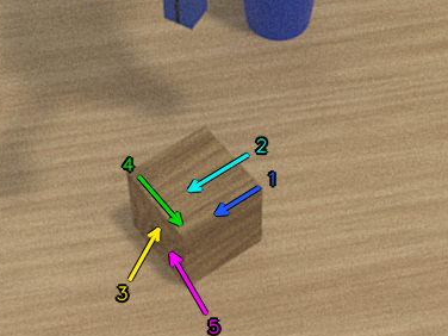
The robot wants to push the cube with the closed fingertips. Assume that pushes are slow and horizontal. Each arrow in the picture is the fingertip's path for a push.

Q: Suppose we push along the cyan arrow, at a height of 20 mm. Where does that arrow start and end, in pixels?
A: From (247, 155) to (189, 190)

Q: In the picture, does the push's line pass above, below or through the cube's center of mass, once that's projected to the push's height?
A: Above it

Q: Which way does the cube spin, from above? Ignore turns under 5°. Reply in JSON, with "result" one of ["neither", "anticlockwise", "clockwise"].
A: {"result": "anticlockwise"}
